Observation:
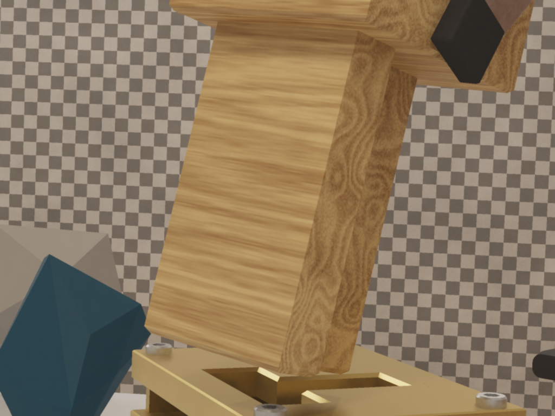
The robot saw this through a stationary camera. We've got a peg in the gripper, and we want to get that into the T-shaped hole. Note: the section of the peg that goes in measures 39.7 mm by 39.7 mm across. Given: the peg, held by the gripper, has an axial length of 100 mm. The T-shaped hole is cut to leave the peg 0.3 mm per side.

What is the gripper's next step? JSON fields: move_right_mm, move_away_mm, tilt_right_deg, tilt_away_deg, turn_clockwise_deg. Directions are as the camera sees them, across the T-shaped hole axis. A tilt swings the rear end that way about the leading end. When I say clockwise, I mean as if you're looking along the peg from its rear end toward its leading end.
{"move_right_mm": 10.7, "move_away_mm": 19.9, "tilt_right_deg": -11, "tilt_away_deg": -6, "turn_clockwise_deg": 25}
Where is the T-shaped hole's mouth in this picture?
(315, 382)
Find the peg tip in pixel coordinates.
(268, 360)
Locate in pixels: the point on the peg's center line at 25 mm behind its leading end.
(295, 249)
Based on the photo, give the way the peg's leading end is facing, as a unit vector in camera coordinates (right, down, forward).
[-0.23, 0.97, -0.05]
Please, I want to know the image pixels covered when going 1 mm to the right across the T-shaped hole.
4.3
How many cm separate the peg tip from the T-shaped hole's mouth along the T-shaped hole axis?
0.83 cm
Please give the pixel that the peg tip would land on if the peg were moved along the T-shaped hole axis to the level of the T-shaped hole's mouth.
(267, 398)
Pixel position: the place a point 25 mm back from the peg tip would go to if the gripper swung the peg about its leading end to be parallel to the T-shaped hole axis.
(273, 246)
